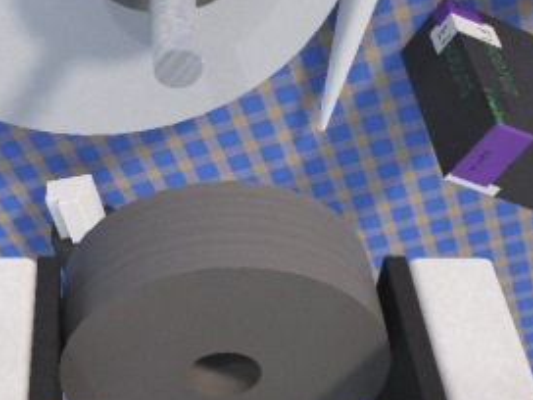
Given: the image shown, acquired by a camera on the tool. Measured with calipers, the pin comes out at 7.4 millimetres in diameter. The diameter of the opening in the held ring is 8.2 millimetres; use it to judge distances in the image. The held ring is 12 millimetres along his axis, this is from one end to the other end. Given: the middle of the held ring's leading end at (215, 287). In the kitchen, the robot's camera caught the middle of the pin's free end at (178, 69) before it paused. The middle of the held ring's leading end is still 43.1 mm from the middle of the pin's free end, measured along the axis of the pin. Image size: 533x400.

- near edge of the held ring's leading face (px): (206, 179)
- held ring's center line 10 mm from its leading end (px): (222, 358)
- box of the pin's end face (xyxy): [153, 49, 203, 88]
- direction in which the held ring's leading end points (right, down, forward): [0.00, -0.67, 0.74]
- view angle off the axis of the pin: 39°
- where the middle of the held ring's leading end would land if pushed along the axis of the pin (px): (192, 59)
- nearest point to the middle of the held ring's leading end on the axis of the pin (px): (197, 297)
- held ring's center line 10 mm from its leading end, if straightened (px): (222, 358)
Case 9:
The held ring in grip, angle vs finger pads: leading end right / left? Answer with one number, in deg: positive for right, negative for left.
0
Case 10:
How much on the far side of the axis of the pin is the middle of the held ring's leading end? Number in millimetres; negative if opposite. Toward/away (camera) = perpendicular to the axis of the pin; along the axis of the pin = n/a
-1.5
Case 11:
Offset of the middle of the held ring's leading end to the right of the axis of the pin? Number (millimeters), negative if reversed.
2.2
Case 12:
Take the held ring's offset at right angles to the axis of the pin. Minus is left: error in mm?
2.2 mm
